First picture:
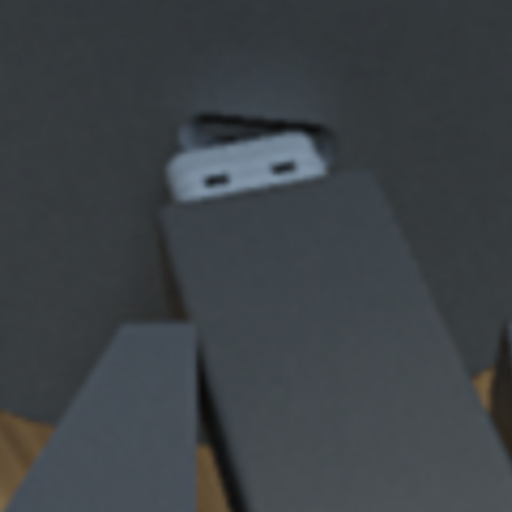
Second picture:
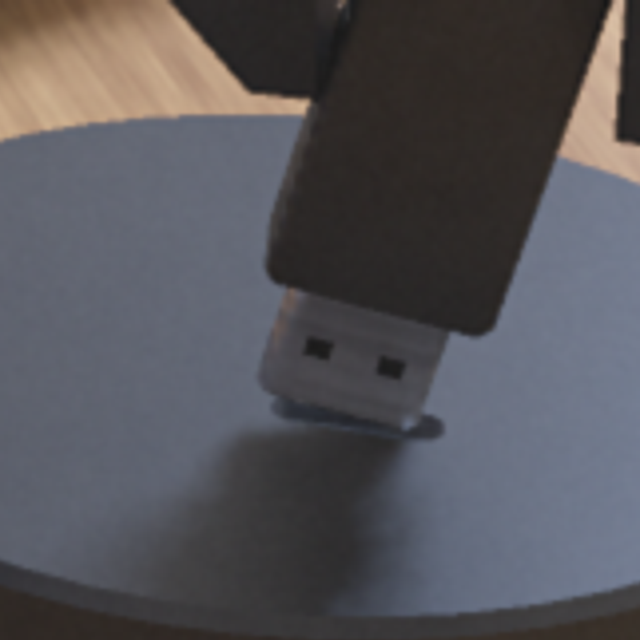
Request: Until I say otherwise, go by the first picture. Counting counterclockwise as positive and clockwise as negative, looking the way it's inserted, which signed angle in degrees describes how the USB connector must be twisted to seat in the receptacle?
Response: -10.8°
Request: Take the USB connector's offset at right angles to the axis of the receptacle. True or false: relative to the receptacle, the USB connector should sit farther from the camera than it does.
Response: False
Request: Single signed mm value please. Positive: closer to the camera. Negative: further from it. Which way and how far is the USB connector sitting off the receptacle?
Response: -0.6
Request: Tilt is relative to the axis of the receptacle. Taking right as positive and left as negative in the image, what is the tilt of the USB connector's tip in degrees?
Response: -12.6°
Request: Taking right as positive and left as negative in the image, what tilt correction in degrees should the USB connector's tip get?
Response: 12.6°
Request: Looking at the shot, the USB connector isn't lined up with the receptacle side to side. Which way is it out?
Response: Left
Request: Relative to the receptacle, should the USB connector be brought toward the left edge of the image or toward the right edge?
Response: It should be brought toward the right edge.
